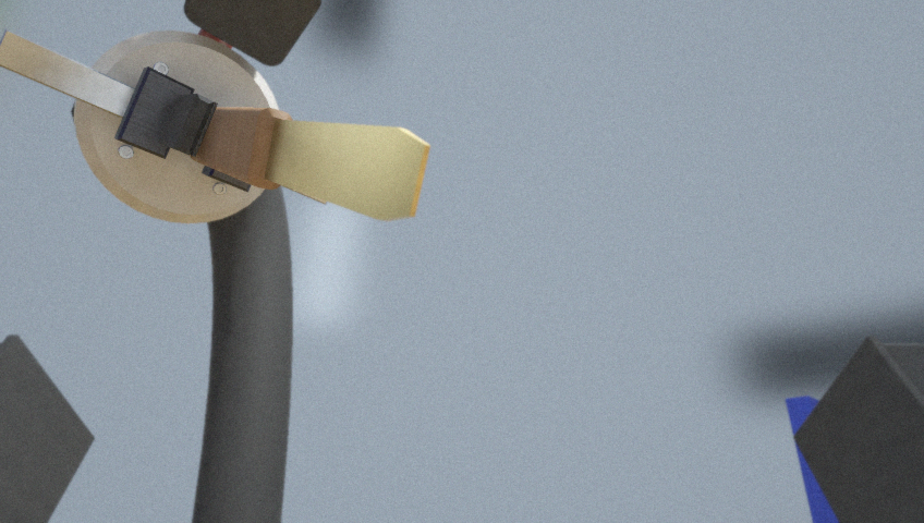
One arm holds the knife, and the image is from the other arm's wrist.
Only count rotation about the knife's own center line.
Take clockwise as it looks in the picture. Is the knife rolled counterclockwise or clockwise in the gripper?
counterclockwise
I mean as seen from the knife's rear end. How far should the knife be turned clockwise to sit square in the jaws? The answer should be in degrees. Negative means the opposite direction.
-12
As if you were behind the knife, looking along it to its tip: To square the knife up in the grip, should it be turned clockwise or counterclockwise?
counterclockwise
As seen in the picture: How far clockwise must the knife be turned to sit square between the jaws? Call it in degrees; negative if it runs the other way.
12
